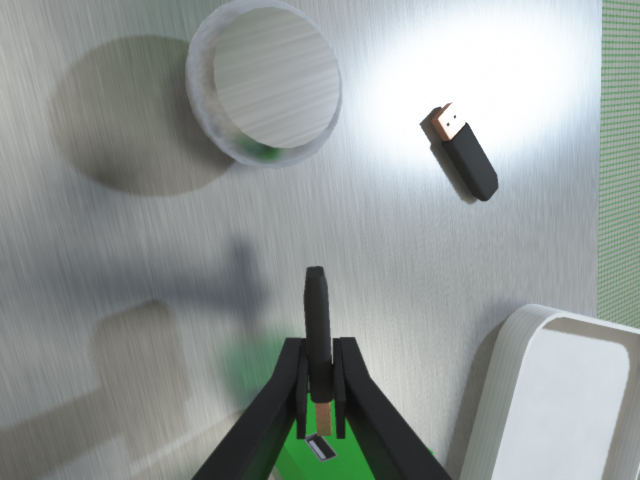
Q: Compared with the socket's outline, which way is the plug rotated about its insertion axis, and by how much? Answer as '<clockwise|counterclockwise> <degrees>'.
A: clockwise 27

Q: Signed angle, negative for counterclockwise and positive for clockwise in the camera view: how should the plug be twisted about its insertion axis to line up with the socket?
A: -27°

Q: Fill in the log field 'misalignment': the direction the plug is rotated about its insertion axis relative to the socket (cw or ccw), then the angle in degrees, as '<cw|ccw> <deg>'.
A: cw 27

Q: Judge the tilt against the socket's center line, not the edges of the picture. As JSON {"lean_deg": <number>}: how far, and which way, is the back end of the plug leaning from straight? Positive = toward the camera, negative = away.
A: {"lean_deg": 3}

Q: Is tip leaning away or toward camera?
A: away

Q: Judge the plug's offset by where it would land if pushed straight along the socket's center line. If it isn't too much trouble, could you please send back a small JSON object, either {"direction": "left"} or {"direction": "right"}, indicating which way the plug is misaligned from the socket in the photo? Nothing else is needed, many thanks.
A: {"direction": "right"}

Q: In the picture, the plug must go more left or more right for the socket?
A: More left

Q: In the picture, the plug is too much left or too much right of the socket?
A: Too much right
